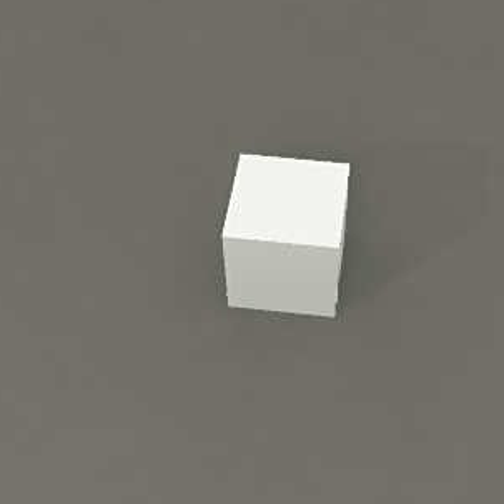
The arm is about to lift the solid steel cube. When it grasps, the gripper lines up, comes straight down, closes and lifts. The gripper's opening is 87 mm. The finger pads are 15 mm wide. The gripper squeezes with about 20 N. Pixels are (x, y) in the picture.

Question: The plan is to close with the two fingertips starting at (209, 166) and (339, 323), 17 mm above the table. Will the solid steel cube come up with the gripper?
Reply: Yes.
